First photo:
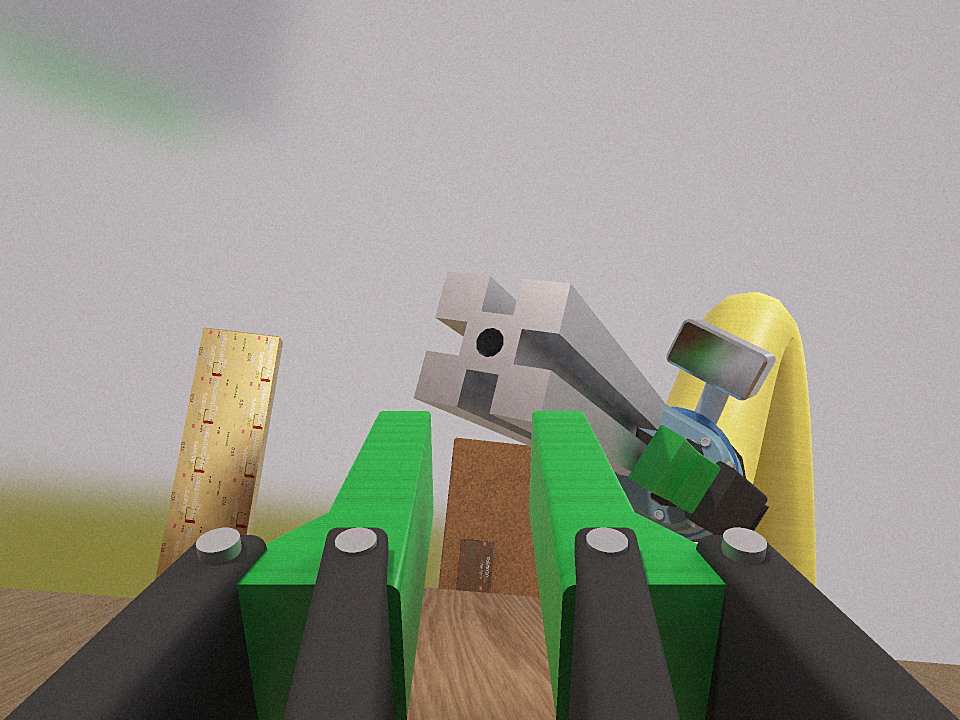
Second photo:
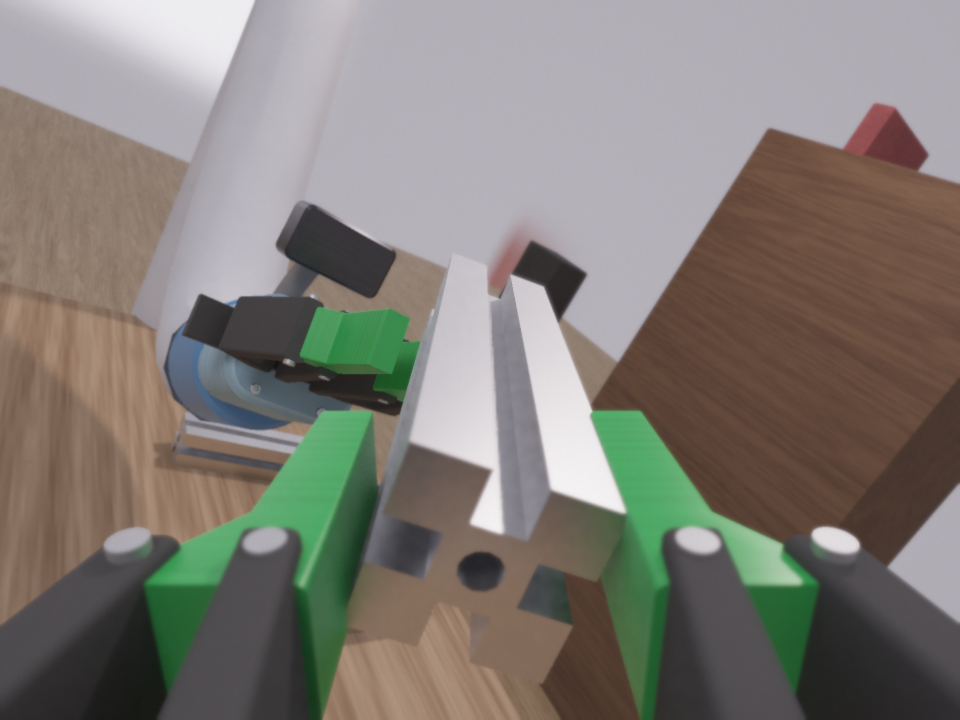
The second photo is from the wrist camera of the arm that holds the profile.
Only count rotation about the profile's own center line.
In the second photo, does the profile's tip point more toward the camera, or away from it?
away
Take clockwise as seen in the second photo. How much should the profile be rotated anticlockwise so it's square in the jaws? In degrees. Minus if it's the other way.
+21
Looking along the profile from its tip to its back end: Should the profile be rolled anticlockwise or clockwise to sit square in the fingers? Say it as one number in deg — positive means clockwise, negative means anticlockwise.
+21
